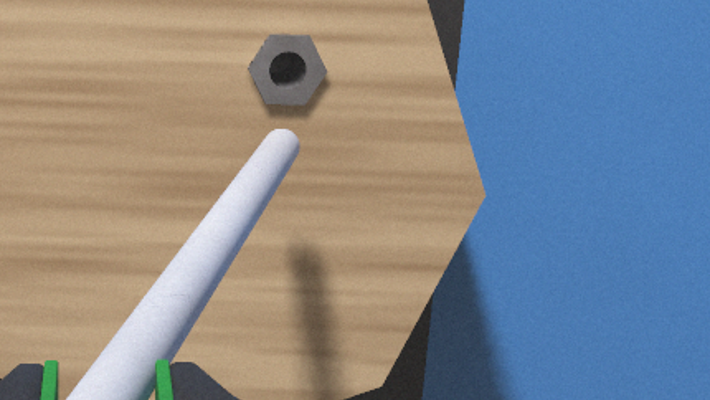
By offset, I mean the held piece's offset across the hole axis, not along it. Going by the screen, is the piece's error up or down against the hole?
The error is down on the screen.
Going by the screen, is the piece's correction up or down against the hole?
The correction is up on the screen.
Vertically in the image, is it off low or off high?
Low
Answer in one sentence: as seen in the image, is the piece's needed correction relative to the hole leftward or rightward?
Its needed correction is rightward.
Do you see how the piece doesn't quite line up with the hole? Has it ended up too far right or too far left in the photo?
It's ended up too far left.
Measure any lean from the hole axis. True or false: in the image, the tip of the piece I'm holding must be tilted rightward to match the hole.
False
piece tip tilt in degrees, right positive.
13
